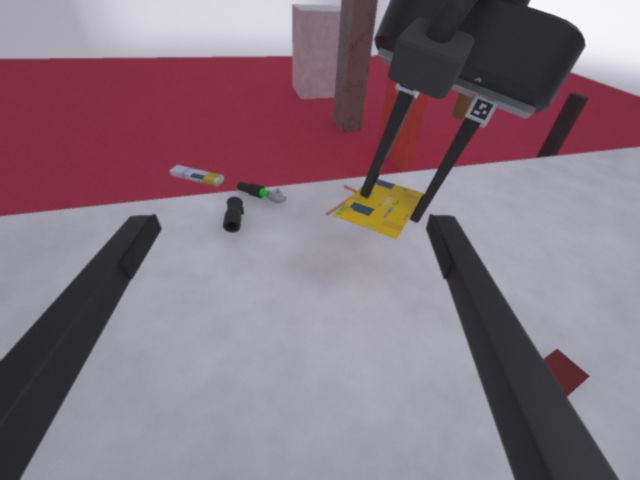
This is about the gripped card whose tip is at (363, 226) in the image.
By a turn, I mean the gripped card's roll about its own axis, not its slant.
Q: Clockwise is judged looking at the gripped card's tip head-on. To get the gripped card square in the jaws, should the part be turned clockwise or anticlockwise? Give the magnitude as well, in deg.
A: Clockwise, 9.4°

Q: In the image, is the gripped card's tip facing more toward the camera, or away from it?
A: Toward
